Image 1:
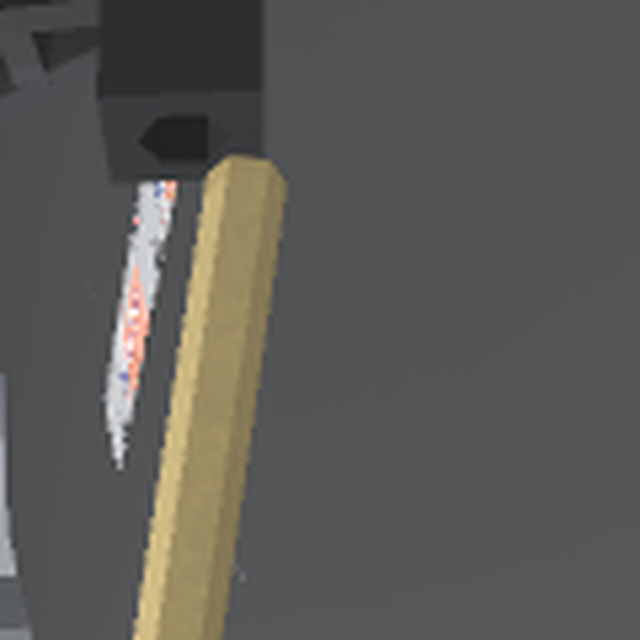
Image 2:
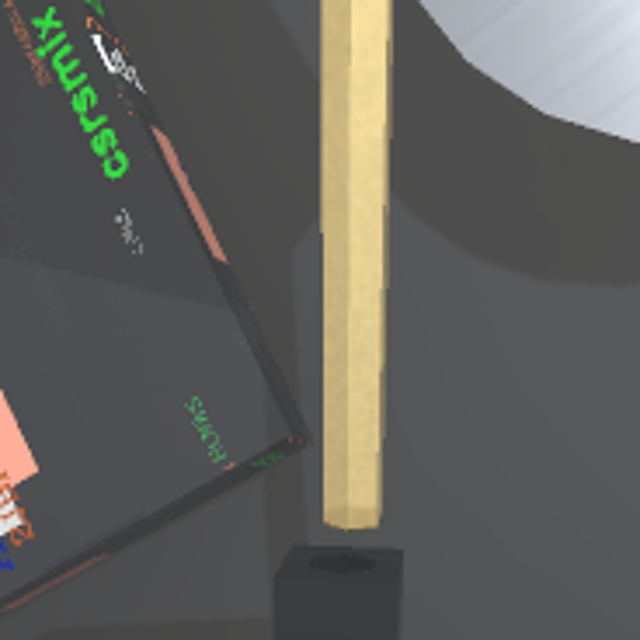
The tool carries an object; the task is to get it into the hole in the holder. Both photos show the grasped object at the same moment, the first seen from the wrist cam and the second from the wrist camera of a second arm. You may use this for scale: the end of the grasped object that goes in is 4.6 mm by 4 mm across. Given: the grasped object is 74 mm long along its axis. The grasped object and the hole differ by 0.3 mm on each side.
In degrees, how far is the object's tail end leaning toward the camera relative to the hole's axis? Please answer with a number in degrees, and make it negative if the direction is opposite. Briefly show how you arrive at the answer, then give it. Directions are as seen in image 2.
If it were straight, the object would be seen about 76° from end-on
It's seen about 68° from end-on
Its tail end leans 76 - 68 = 8° toward the camera, so its tip points away from the camera
Answer: 8
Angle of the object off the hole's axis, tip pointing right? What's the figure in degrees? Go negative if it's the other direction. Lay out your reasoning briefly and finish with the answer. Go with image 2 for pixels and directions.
Tip at [352, 521]
30 mm back along its center line: [357, 70]
If it were straight, that would be at [360, 78]
The difference has a component of 3.9 px left
At about 15.66 px/mm, that's 3.9 / 15.66 = 0.2 mm
Its tail end leans asin(0.2 / 30) = 0° that way
Answer: 0
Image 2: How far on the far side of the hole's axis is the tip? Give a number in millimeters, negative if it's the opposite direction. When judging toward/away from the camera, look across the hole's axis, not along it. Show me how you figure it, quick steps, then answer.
Image 2: tip at [352, 521], hole at [342, 563]
Image 1: tip at [247, 174], hole at [183, 139]
Let g be the gap along the axis, d the offset away from image 2's camera, and s the offset to the right in image 2
s ≈ 0.7 mm
In image 2 it looks 3.1 mm out along the axis: 0.96 g + 0.28 d = 3.1
In image 1 it looks 3.7 mm across the axis (right is positive): 0.99 d + 0.13 s = 3.7
Solving: g = 2.2 mm, d = 3.6 mm
Answer: 3.6
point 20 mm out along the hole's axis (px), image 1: [182, 458]
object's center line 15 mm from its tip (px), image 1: [211, 412]
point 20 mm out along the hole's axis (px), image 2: [346, 272]
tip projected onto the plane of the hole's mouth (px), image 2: [352, 550]
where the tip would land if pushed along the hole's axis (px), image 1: [247, 141]
